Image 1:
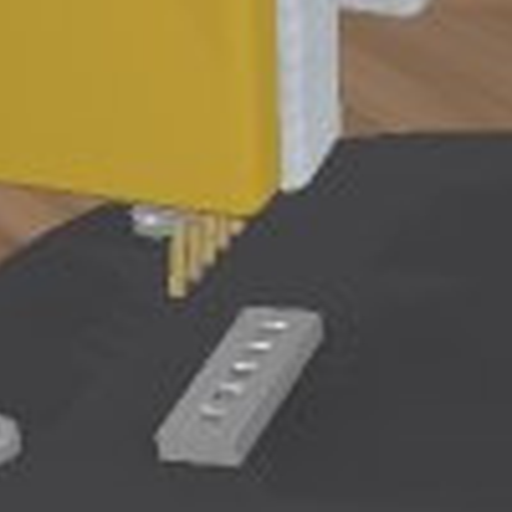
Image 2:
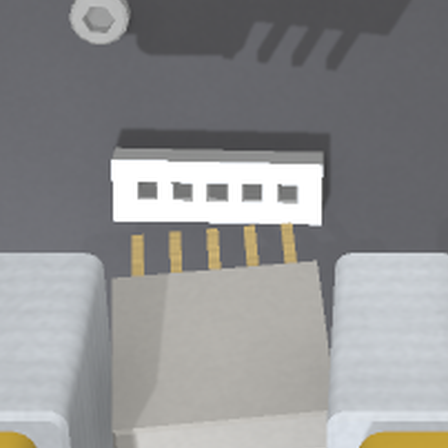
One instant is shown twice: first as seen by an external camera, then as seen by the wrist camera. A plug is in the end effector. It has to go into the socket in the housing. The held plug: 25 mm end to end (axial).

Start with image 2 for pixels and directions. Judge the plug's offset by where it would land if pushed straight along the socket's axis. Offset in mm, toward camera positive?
1.7 mm
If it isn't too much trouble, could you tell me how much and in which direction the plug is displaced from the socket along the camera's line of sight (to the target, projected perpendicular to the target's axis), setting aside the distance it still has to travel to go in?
1.7 mm toward the camera
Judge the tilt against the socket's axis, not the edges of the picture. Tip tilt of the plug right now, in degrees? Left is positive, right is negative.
+9°
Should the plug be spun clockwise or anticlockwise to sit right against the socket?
clockwise
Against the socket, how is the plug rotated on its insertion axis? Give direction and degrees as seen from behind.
Anticlockwise 2°
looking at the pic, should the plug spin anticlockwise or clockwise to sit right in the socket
clockwise
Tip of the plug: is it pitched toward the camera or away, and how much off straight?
Toward, 8°
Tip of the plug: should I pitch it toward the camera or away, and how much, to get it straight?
Away, 8°
